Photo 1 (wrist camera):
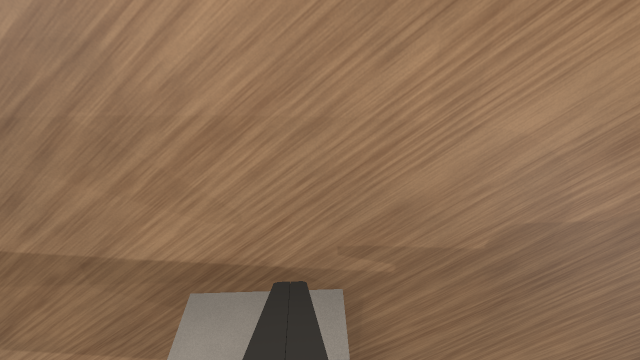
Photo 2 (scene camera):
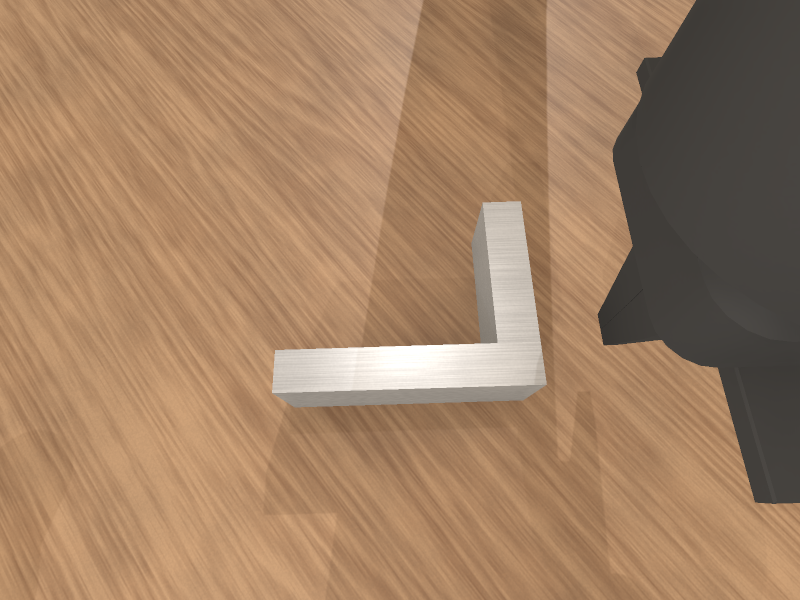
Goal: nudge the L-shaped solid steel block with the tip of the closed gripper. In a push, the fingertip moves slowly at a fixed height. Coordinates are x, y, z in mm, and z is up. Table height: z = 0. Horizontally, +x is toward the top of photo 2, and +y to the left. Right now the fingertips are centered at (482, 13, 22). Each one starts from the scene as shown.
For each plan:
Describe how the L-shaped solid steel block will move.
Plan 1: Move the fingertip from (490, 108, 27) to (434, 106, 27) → It slides, and turns counterclockwise by about 40° (seen from above).
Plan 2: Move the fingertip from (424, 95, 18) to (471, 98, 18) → It slides, and turns clockwise by about 20° (seen from above).
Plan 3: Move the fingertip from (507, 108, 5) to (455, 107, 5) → It slides, and turns counterclockwise by about 25° (seen from above).
